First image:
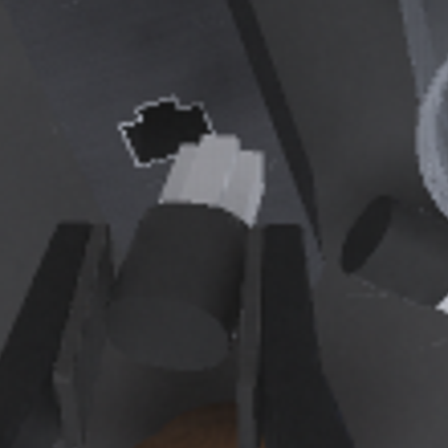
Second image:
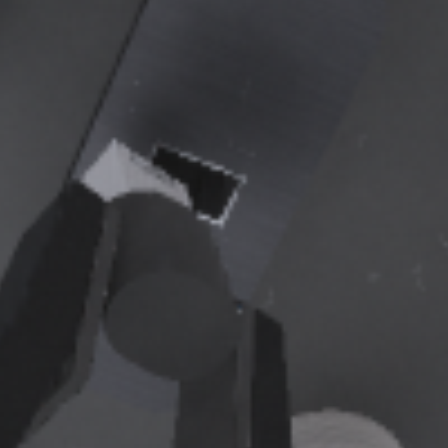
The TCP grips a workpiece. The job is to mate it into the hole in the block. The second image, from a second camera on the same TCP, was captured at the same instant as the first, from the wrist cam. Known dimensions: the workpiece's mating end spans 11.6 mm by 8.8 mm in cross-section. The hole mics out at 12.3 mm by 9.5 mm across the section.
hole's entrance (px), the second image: (189, 183)
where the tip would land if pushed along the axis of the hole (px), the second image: (140, 152)
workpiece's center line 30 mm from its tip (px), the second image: (170, 313)
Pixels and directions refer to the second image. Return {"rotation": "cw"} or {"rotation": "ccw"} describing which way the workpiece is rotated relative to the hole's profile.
{"rotation": "cw"}
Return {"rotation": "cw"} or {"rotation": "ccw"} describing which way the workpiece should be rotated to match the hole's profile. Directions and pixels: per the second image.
{"rotation": "ccw"}
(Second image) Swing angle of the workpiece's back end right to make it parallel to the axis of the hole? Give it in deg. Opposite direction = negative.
-13.5
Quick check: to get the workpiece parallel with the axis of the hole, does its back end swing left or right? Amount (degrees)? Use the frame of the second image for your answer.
left, 13.5°
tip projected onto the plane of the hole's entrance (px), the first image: (222, 129)
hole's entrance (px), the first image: (169, 135)
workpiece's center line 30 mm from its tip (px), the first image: (170, 318)
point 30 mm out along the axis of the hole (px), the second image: (175, 290)
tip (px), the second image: (133, 180)
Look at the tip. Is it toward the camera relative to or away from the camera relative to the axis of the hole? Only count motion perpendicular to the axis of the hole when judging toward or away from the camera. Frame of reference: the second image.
toward
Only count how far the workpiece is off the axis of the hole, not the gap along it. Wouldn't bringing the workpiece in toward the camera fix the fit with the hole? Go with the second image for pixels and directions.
No
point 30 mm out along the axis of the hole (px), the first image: (162, 266)
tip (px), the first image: (223, 165)
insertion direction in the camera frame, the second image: [-0.01, -0.32, 0.95]
